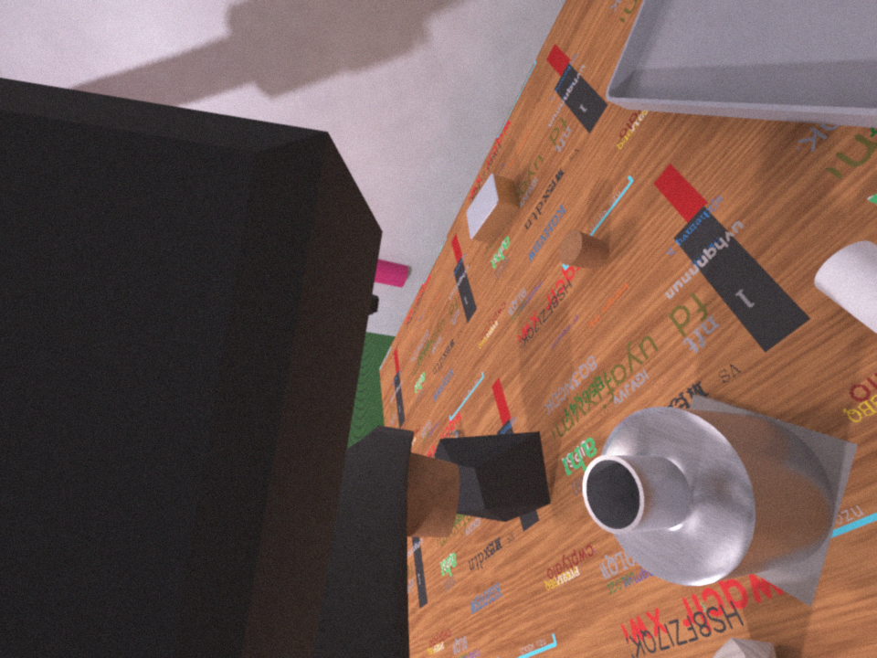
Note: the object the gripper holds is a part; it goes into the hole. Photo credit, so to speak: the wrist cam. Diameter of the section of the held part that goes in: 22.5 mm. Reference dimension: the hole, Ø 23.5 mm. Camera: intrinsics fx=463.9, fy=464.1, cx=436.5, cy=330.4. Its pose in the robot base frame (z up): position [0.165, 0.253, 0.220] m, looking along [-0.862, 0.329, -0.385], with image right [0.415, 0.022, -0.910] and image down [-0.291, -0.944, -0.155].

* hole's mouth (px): (611, 493)
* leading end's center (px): (451, 499)
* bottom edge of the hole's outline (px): (617, 529)
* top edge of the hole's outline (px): (605, 459)
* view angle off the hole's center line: 40 deg
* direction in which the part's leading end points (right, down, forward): [0.98, 0.17, 0.10]
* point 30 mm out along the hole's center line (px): (548, 496)
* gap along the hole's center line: 67 mm
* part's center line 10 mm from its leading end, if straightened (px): (420, 501)
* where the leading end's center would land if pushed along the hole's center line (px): (610, 492)
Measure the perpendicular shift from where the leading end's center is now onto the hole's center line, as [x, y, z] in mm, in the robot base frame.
[0.2, -0.4, 0.0]
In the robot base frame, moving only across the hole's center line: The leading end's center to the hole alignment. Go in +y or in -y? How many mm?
0 mm
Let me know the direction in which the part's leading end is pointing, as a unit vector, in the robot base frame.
[0.27, -0.11, -0.96]
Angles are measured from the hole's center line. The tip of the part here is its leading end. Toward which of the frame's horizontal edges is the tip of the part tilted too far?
Toward the bottom edge
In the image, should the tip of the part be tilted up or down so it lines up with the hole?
up
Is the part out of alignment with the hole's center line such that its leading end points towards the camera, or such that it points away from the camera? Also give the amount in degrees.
21 deg towards
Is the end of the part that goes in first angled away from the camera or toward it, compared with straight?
toward
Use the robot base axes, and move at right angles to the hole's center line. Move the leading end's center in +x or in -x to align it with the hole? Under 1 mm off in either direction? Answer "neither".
neither
